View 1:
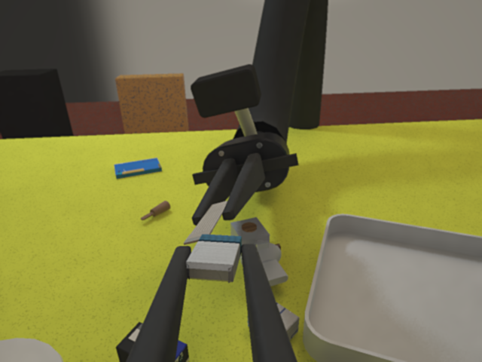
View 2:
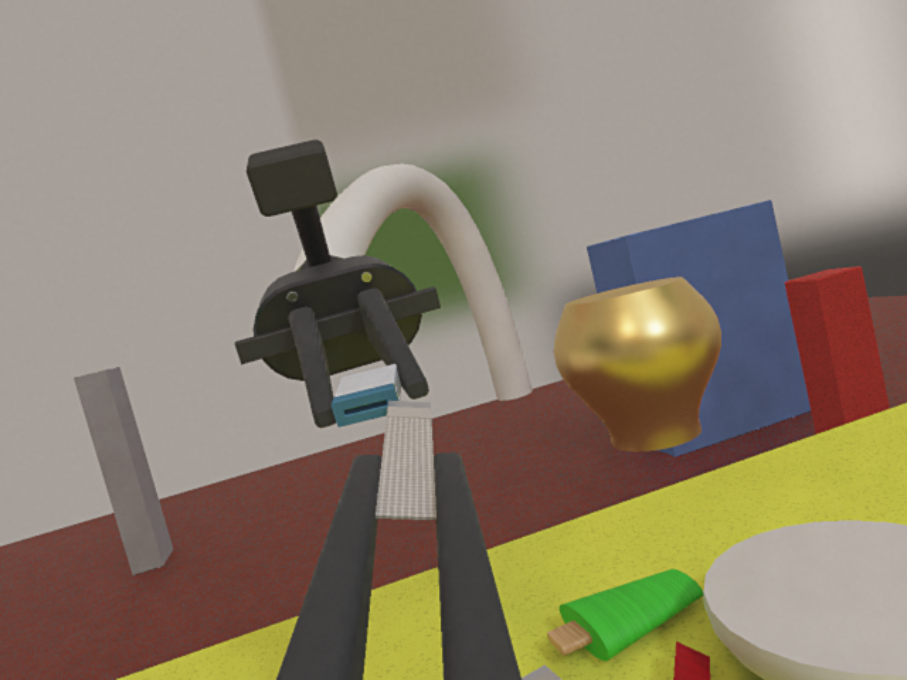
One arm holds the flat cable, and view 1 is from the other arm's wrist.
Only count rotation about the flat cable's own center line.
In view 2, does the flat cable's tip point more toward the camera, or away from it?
Away

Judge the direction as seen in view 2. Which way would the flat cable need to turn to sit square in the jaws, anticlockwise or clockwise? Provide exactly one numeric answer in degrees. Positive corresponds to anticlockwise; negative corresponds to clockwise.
4

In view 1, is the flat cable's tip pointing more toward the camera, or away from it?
Toward

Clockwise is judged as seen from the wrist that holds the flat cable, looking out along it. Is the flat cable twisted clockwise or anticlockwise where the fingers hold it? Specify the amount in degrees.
Clockwise, 4 degrees
